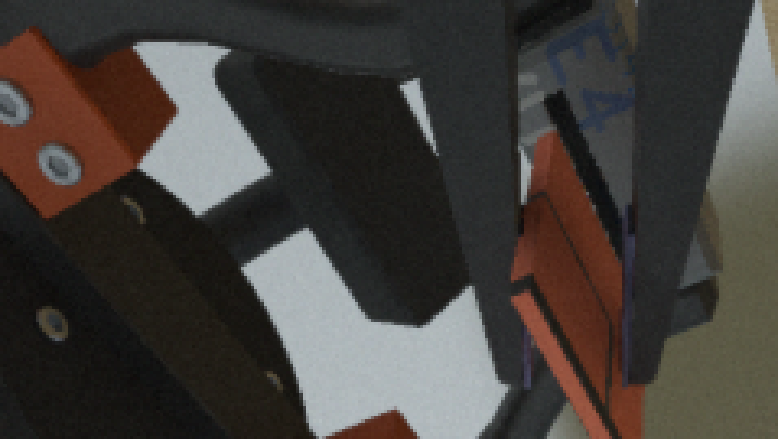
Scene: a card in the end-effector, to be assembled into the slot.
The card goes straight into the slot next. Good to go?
No. Move the card 1.8 mm further from the camera. Then guide it straight in.

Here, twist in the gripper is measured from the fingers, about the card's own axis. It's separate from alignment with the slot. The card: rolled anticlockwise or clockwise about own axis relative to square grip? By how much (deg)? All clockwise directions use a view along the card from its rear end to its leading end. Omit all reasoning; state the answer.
Anticlockwise, 26 degrees
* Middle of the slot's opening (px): [597, 190]
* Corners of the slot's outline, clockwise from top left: [542, 100], [562, 89], [646, 271], [627, 278]
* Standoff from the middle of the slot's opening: 14.1 mm
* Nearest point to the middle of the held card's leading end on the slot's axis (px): [592, 247]
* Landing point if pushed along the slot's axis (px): [599, 176]
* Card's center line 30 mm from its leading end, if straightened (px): [581, 388]
